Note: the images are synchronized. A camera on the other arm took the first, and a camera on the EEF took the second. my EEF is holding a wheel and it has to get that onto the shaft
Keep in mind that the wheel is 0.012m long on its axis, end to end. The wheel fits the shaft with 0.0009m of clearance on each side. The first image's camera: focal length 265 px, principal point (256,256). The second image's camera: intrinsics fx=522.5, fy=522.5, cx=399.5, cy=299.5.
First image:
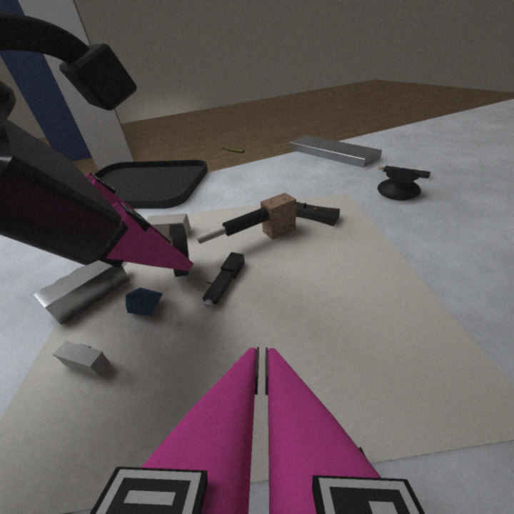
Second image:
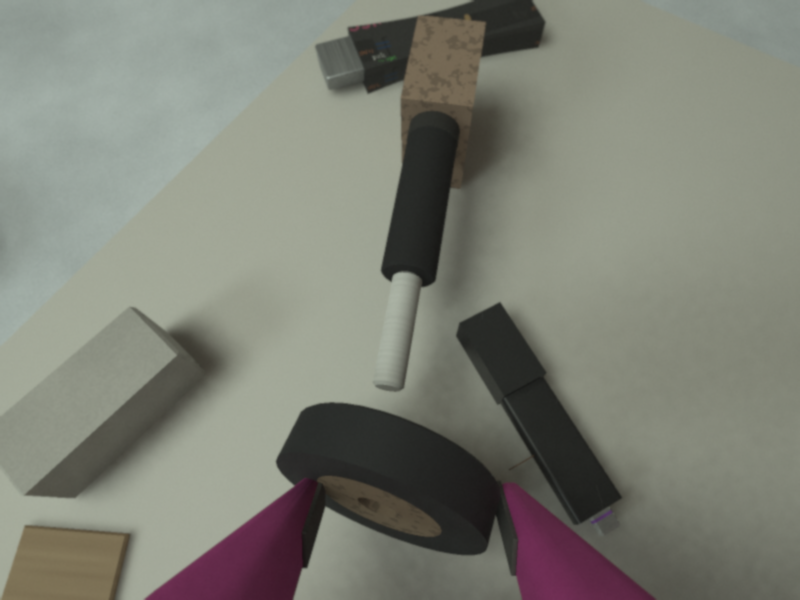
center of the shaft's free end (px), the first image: (198,240)
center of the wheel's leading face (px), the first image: (185,249)
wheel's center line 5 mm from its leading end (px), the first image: (179,250)
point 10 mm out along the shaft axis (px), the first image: (188,244)
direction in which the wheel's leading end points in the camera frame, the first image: [0.93, -0.11, 0.36]
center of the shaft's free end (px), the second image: (387,388)
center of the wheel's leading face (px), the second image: (396,457)
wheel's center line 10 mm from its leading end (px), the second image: (380,500)
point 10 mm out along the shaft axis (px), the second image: (380,430)
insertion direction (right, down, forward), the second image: [0.17, -0.91, 0.38]
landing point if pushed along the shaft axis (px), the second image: (407,392)
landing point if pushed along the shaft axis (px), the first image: (200,243)
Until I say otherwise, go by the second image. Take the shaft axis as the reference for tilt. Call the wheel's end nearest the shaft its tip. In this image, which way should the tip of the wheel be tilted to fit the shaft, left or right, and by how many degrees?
Left, 11.5 degrees
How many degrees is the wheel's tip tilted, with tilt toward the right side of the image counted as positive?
11.5°
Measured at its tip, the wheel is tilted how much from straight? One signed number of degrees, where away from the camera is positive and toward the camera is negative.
+12.5°
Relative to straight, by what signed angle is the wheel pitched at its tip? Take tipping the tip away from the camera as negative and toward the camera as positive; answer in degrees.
-12.5°
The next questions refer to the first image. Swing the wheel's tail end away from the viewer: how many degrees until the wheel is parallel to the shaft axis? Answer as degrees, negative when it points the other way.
-1.6
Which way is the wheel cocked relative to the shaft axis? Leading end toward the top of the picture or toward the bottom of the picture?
down
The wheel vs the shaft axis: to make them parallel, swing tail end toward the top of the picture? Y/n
no
